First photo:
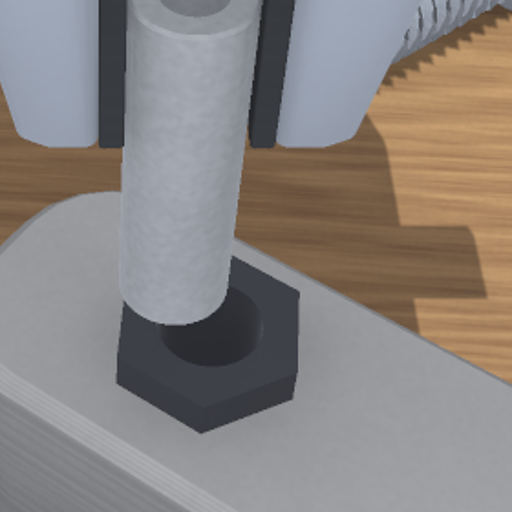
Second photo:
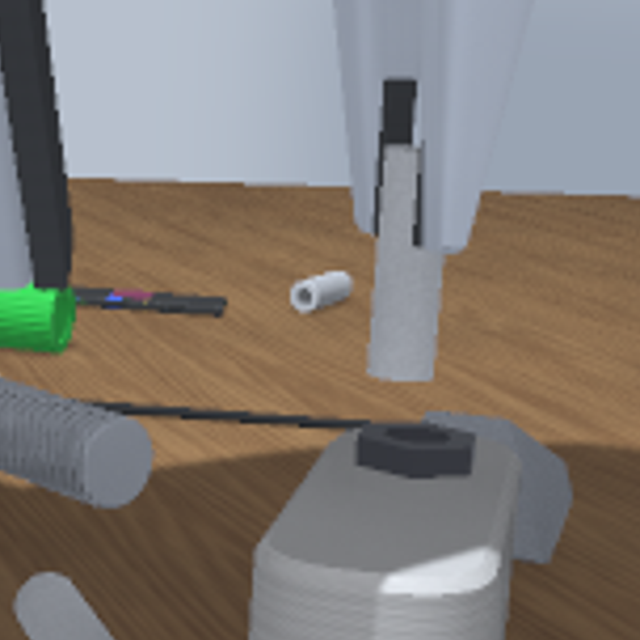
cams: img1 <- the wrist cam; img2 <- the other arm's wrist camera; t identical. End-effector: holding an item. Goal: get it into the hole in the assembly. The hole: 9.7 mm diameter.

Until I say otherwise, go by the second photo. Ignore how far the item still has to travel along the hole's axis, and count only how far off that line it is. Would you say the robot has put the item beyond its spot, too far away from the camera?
Yes
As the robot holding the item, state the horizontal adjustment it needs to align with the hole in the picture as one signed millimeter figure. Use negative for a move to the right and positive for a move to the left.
-3.2 mm
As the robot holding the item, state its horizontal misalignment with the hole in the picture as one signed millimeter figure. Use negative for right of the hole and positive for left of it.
+3.2 mm
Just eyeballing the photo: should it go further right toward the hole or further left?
It should go further right.
